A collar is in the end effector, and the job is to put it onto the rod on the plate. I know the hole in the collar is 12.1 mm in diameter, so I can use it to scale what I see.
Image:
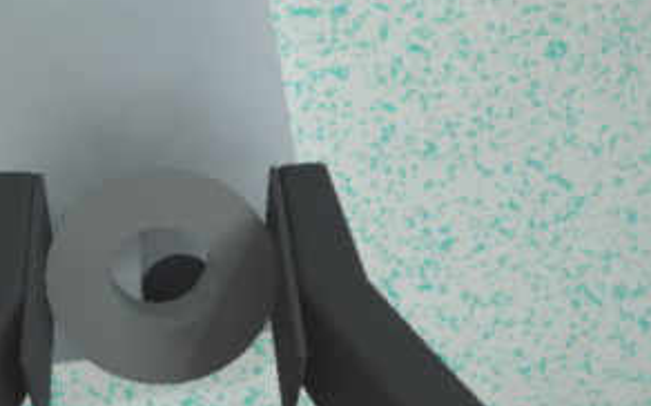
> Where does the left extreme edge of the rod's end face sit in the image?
[141, 290]
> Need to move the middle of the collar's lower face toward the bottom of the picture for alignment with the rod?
yes
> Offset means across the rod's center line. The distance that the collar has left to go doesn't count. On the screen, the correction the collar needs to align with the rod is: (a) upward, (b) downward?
(b) downward
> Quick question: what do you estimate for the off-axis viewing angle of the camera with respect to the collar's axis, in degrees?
11 deg
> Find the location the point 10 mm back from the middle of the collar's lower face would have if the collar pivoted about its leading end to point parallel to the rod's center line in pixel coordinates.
[159, 272]
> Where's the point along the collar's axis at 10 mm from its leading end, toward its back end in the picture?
[161, 272]
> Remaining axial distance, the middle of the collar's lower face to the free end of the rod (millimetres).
Hard to tell from nearly end-on: probably 1 to 16 mm. A look from the side would help.
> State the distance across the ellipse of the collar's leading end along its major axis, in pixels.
208 px
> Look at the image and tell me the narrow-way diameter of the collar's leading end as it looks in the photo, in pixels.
195 px
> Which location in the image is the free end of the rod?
[180, 290]
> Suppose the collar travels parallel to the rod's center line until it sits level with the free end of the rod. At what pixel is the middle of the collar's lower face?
[155, 245]
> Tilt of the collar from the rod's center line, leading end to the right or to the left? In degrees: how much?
left, 1 deg
